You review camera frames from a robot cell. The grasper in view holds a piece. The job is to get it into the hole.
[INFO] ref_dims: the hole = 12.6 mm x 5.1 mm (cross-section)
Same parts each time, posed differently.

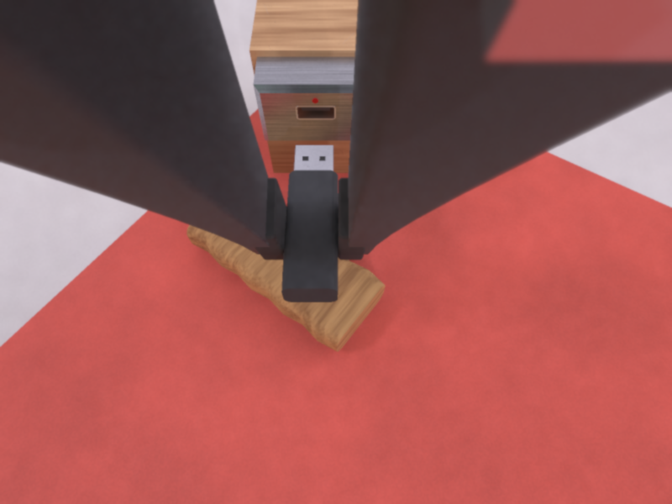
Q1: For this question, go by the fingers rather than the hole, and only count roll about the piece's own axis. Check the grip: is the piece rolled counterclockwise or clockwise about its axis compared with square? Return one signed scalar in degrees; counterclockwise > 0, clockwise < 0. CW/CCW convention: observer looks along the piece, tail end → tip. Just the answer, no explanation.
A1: 0
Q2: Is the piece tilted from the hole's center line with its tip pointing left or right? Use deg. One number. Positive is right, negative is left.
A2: 0
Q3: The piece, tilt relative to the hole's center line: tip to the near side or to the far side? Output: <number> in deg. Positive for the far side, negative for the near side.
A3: 0
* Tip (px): (314, 149)
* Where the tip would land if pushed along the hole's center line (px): (315, 112)

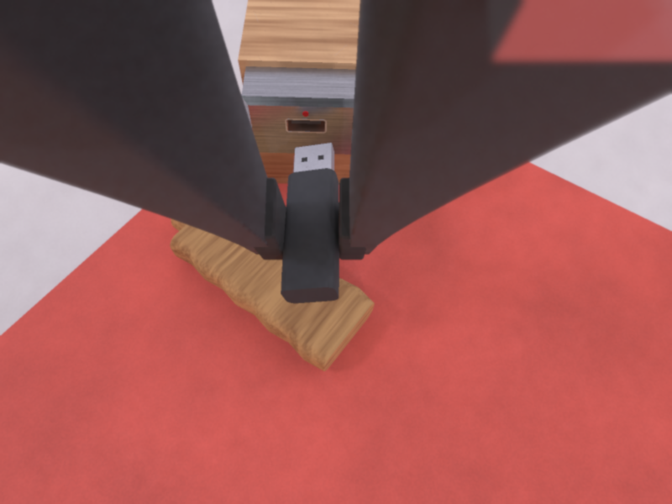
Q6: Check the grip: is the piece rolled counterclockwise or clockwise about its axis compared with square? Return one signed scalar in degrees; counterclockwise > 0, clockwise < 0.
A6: +11
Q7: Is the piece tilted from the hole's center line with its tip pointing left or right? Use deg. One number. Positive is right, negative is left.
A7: 0
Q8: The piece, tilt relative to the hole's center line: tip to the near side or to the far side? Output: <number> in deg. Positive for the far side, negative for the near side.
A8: 0
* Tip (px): (314, 149)
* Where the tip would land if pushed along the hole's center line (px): (315, 128)

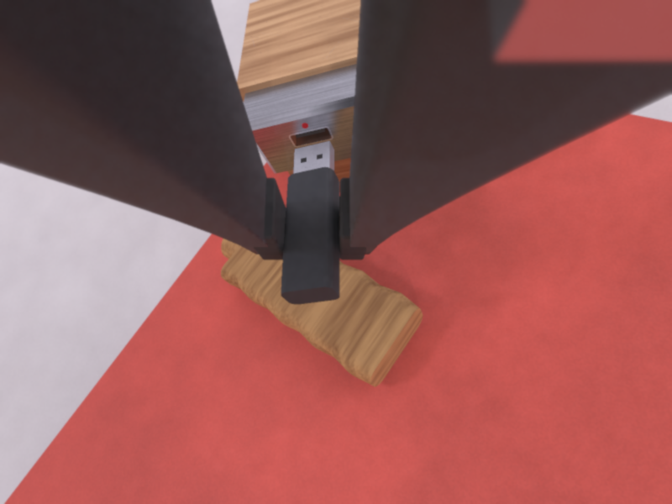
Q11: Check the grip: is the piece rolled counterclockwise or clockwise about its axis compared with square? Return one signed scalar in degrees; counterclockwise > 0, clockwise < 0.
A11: +18
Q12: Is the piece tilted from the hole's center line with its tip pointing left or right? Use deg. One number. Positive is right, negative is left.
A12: 0
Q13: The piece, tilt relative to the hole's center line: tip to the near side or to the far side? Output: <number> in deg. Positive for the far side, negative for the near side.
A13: 0
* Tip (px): (314, 149)
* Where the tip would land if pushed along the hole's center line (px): (314, 142)

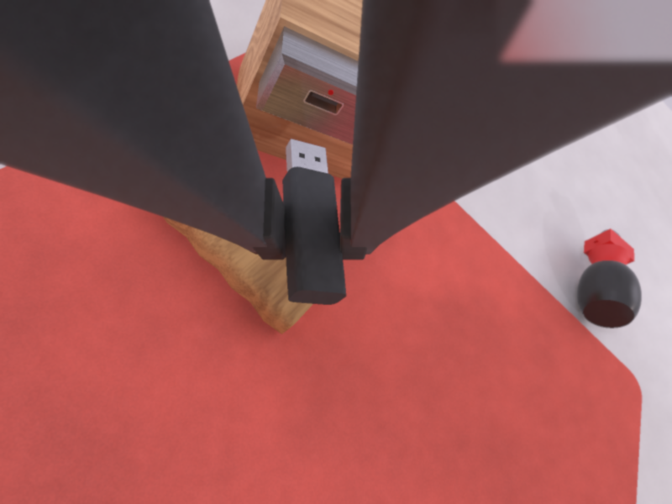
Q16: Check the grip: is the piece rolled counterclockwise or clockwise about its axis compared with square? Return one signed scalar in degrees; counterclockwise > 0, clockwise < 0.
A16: -27
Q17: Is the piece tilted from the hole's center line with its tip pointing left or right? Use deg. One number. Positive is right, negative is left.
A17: -5
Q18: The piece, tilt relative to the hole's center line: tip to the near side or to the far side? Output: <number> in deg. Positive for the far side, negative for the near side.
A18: -3
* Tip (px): (305, 147)
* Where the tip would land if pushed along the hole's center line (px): (308, 96)

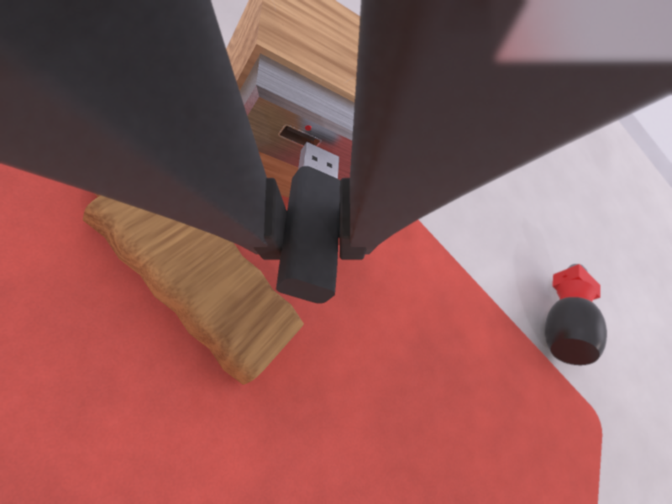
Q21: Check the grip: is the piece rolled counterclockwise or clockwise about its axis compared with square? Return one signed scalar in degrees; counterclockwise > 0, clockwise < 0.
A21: -30
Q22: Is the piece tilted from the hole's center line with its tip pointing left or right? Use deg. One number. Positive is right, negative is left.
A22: +3
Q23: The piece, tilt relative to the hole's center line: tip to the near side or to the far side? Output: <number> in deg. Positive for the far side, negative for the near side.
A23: +4
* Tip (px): (320, 153)
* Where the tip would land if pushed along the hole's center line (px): (320, 145)

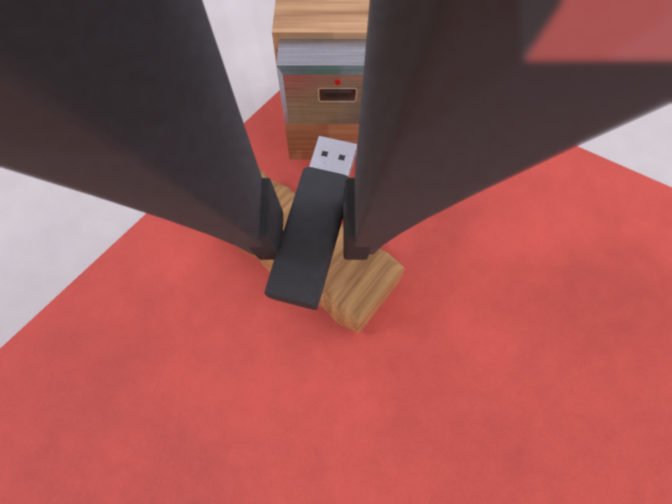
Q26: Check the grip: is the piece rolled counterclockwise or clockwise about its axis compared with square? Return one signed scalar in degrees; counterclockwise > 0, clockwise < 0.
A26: +2
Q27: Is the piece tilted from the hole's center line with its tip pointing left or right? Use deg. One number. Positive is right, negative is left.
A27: +15
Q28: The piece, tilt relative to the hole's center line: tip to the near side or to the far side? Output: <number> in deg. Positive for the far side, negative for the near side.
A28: -12
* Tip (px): (338, 143)
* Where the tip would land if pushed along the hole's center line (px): (337, 87)
